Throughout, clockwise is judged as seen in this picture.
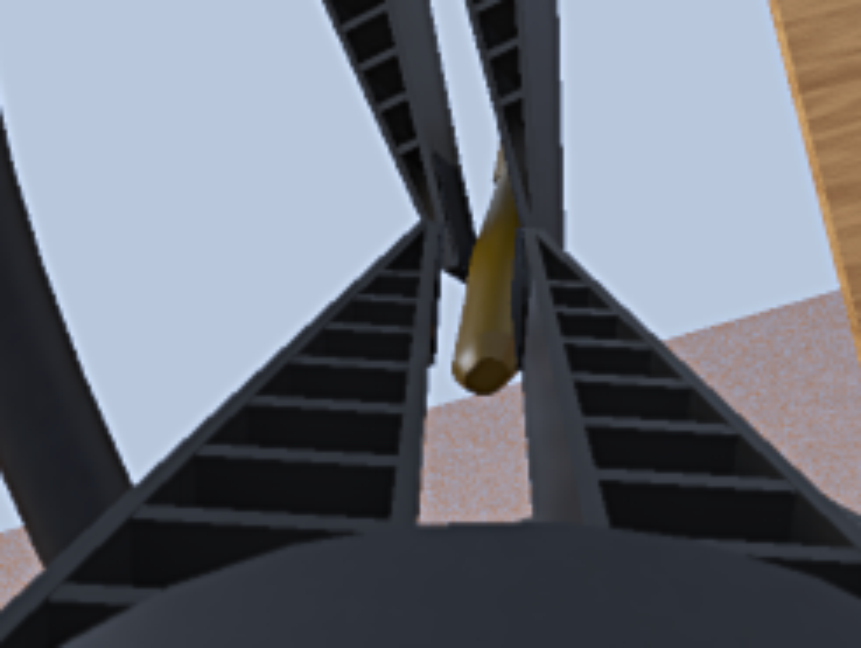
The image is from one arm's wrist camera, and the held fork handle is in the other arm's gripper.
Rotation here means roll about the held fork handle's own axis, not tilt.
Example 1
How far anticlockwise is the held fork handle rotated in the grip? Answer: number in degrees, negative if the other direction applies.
26
